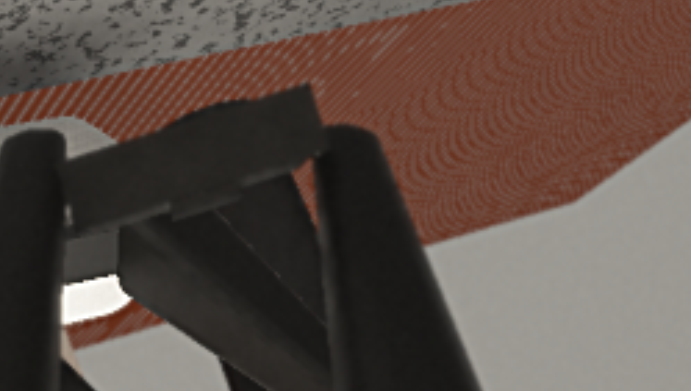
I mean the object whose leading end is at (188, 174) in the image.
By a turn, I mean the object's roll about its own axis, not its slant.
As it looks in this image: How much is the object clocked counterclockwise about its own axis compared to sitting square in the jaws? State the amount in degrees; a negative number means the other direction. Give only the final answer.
17
